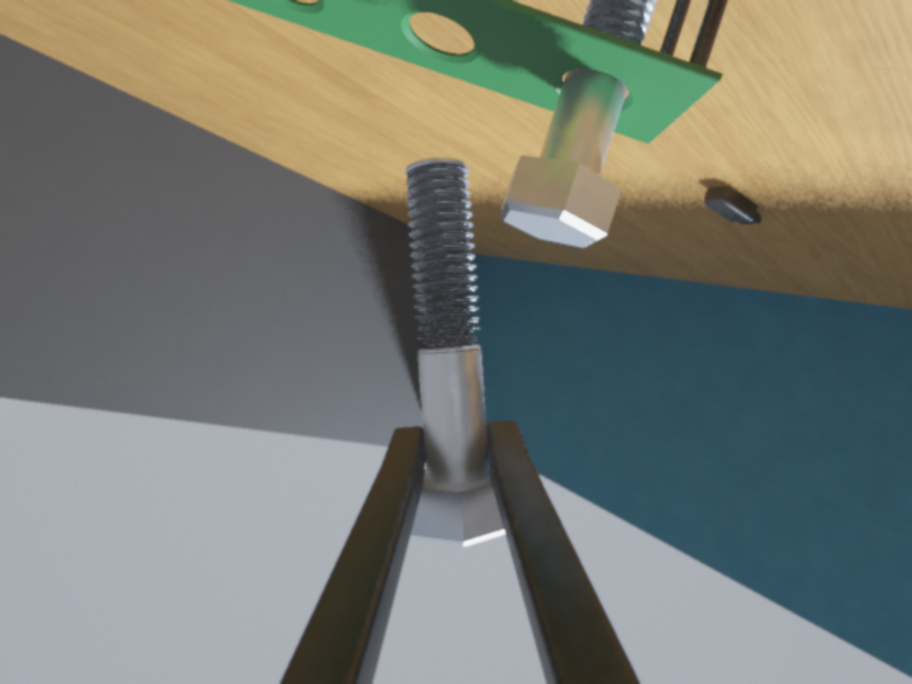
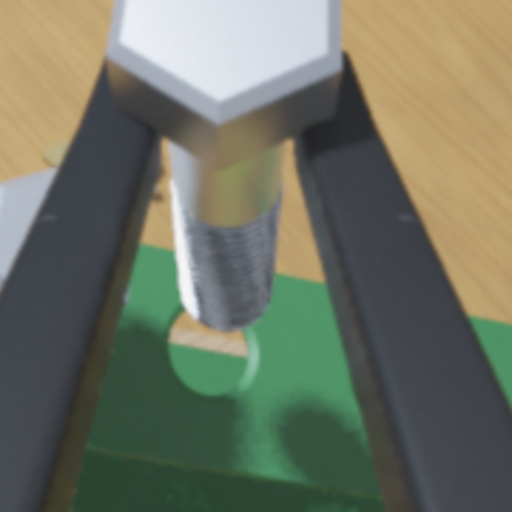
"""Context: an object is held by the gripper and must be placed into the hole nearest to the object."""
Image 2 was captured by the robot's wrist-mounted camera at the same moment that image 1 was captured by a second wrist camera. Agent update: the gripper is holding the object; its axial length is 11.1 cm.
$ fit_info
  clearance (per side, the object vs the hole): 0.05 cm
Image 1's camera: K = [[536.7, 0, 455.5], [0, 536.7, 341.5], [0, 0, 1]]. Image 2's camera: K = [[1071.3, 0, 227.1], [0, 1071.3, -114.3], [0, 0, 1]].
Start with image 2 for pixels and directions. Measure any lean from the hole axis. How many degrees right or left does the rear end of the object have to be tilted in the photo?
22° right.
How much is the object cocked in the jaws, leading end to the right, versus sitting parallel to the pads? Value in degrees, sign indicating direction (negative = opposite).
0
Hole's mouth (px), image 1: [440, 39]
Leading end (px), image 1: [436, 167]
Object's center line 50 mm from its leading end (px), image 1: [447, 329]
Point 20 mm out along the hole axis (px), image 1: [420, 102]
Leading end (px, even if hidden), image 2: [227, 287]
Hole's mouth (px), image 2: [211, 347]
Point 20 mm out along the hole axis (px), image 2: [243, 322]
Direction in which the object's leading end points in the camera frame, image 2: [0.00, 0.64, 0.77]
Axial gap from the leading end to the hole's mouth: 37.1 mm
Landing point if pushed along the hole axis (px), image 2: [169, 337]
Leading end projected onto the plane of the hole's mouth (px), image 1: [473, 51]
